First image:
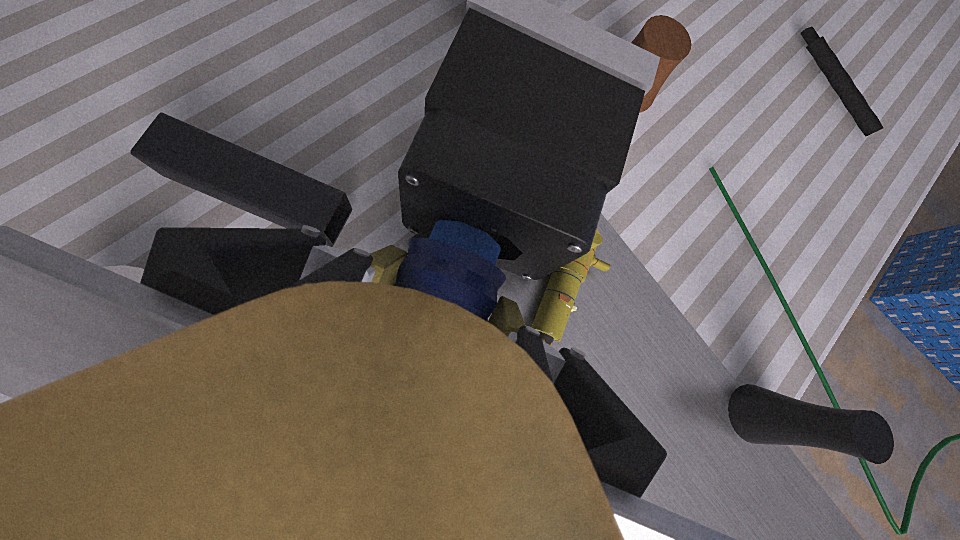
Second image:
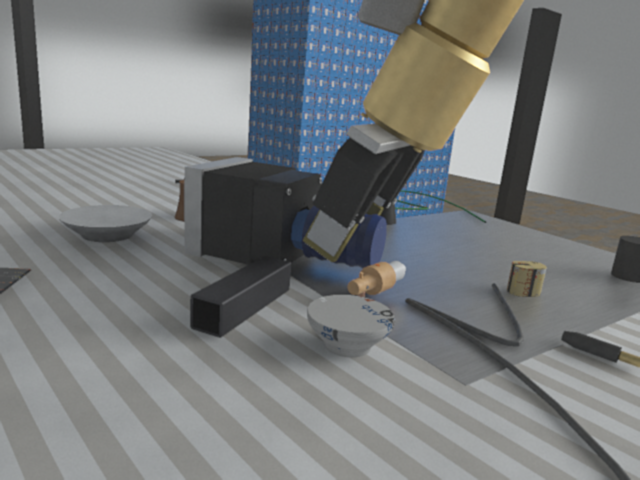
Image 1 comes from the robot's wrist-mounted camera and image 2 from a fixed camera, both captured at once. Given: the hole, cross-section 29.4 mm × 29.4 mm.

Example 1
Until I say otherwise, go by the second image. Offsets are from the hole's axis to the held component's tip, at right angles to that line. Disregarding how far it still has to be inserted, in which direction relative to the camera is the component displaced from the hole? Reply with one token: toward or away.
toward

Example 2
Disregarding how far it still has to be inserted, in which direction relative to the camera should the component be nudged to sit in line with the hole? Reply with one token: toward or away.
away

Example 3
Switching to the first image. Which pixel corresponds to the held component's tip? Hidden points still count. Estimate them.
(467, 237)

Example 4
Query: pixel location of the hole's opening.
(484, 243)

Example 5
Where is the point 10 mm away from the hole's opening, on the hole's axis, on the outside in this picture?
(476, 265)

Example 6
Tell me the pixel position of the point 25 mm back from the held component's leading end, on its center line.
(444, 295)

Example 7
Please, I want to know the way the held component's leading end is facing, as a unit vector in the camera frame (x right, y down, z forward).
[0.34, -0.90, 0.26]

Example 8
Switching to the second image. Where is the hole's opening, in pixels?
(303, 226)

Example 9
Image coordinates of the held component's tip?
(299, 228)

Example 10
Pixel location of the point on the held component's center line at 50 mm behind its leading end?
(364, 241)

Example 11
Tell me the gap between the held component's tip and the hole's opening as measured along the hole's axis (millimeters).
0.5 mm

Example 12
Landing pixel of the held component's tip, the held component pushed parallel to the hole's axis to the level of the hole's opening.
(298, 228)

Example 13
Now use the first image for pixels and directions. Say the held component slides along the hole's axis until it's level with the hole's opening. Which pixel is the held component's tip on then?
(467, 236)

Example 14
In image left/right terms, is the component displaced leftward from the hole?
Yes

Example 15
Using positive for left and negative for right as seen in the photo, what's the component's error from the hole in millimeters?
+7.4 mm
